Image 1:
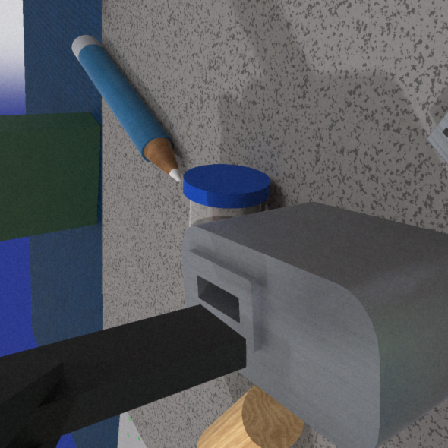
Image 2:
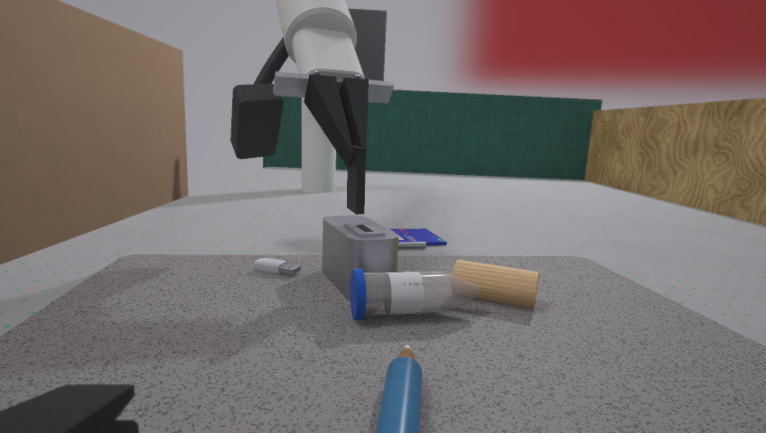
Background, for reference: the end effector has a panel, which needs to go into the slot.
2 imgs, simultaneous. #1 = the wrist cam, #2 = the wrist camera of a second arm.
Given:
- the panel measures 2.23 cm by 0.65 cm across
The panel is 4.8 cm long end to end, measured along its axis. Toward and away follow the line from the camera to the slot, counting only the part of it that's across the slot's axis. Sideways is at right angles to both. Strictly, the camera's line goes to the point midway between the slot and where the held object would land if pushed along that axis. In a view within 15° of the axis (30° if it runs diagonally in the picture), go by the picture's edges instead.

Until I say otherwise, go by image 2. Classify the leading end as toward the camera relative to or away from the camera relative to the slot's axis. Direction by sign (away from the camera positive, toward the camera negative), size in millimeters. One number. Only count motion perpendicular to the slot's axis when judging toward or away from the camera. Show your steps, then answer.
Image 2: leading end at [355, 210], slot at [363, 228]
Image 1: leading end at [222, 333], slot at [217, 297]
Let g be the gap along the axis, d the offset away from image 2's camera, and s the offset to the right in image 2
s ≈ -6.8 mm
In image 2 it looks 12.8 mm out along the axis: 0.98 g + 0.22 d = 12.8
In image 1 it looks 8.1 mm across the axis (down is positive): 0.72 d + 0.69 s = 8.1
Solving: g = 9.1 mm, d = 17.8 mm
So: 17.8
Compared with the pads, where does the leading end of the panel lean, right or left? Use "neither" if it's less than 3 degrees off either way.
neither
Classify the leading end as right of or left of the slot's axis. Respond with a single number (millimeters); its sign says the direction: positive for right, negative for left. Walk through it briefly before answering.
Leading end at [355, 210], slot at [363, 228]
Gap along the axis ≈ 9.1 mm
Pushed straight in, it lands at [355, 222]
Its miss has a component of 9.1 px left
Scale that way ≈ 1.35 px/mm
Offset = 9.1 / 1.35 = 6.7 mm
So: -6.7
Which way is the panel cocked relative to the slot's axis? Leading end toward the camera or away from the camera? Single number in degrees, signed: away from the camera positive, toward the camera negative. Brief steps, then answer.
If it were straight, the panel would be seen about 79° from end-on
It's seen about 76° from end-on
Its tail end leans 79 - 76 = 3° toward the camera, so its leading end points away from the camera
So: 3
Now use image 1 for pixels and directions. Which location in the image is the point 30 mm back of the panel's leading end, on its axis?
[79, 378]
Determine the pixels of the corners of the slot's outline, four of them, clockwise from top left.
[196, 274], [238, 298], [240, 323], [198, 297]
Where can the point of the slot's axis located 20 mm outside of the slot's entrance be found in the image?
[143, 321]
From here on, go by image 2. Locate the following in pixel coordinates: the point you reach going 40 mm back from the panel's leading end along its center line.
[356, 157]
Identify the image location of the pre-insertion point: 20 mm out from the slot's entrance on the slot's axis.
[365, 200]
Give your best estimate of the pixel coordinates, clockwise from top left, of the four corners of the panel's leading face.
[346, 207], [354, 207], [364, 214], [356, 214]
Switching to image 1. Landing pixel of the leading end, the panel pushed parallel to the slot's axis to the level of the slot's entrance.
[256, 320]
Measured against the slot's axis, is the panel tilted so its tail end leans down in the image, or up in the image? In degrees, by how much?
up, 3 degrees
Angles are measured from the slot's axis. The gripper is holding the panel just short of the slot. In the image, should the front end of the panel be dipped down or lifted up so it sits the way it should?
up
